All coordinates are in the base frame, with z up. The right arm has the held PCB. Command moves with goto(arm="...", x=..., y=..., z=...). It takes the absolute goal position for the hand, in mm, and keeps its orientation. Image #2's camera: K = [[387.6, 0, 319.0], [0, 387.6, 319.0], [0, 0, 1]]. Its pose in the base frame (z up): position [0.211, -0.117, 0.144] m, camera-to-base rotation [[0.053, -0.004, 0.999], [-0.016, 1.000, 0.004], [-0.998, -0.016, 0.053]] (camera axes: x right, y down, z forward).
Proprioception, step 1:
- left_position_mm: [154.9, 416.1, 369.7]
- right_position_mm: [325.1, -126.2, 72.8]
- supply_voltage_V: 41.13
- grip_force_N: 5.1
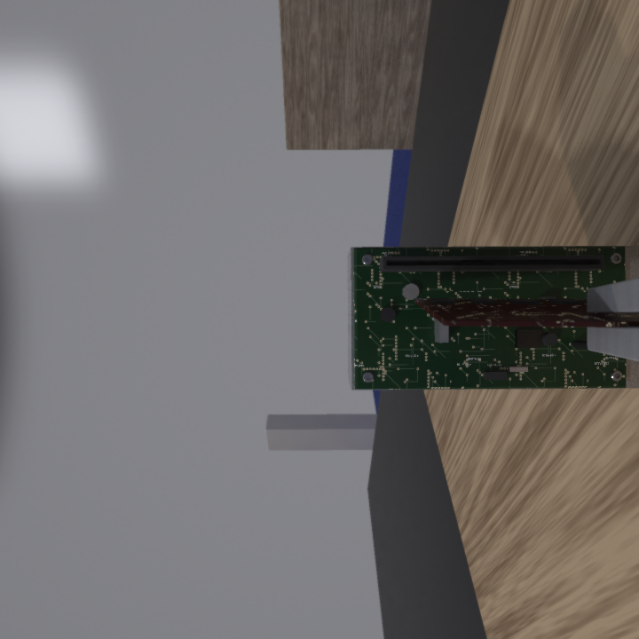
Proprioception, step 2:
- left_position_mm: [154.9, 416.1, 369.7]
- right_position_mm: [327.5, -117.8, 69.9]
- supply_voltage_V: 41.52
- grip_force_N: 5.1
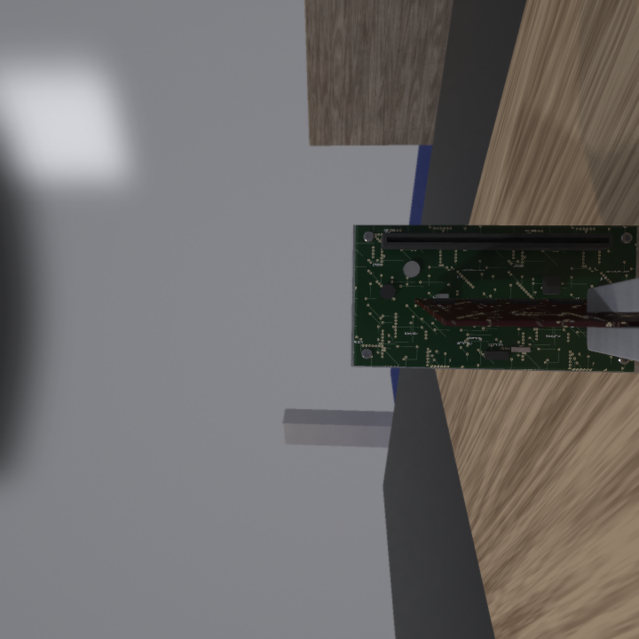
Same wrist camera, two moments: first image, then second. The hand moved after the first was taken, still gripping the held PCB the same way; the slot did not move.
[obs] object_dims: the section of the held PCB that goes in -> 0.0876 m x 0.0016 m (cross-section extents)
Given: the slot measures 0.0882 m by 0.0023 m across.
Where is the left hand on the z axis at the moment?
369.7
